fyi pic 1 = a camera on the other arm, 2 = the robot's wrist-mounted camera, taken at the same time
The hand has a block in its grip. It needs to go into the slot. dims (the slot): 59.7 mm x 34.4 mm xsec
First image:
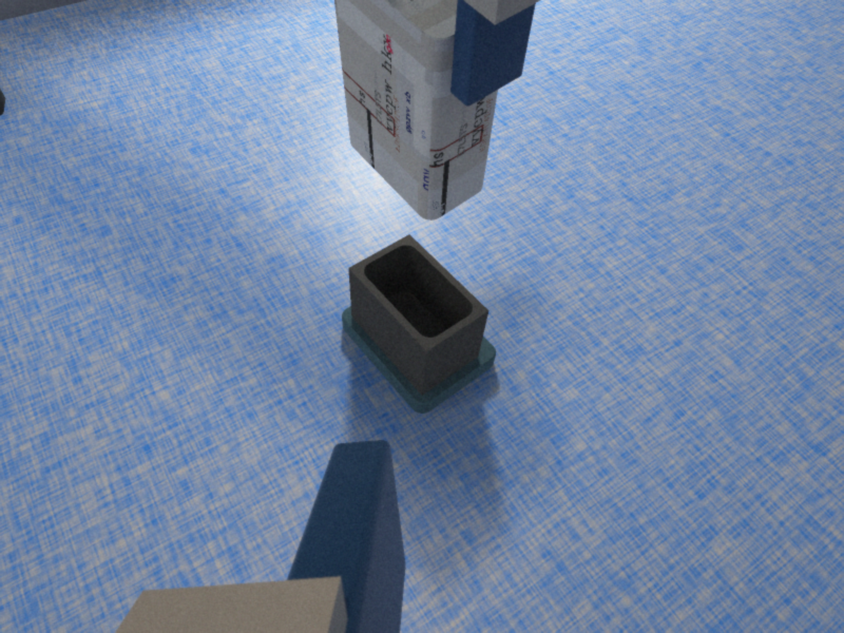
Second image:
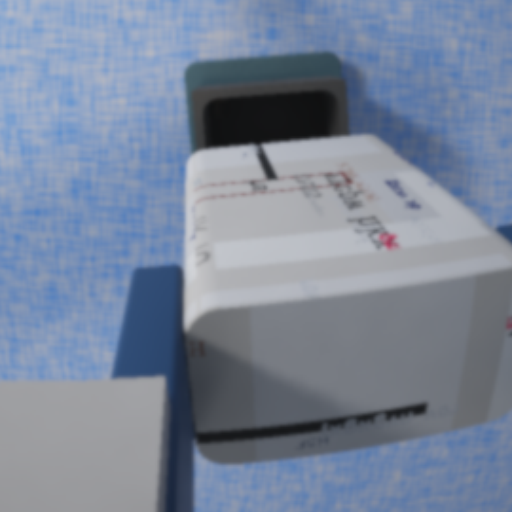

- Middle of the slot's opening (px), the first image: (417, 288)
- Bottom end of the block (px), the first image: (415, 163)
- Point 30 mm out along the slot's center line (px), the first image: (420, 251)
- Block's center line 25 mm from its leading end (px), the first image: (415, 118)
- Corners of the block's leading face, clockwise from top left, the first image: (345, 140), (403, 107), (488, 187), (428, 225)
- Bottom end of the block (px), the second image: (289, 195)
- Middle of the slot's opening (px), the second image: (272, 133)
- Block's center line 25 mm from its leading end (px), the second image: (306, 229)
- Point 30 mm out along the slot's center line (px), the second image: (276, 143)
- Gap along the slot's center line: 89.7 mm
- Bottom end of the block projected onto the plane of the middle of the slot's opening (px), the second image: (273, 147)
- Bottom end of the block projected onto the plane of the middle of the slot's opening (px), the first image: (408, 294)

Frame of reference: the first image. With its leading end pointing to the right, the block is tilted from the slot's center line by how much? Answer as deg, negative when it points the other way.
1

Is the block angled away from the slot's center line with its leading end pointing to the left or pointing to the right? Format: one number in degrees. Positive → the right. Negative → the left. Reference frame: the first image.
1

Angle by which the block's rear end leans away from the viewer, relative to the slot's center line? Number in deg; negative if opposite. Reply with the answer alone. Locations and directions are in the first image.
-8

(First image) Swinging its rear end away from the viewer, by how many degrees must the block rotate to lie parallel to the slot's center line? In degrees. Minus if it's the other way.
8

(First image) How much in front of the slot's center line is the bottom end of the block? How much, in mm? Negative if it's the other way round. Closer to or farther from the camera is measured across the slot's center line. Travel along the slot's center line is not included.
4.0
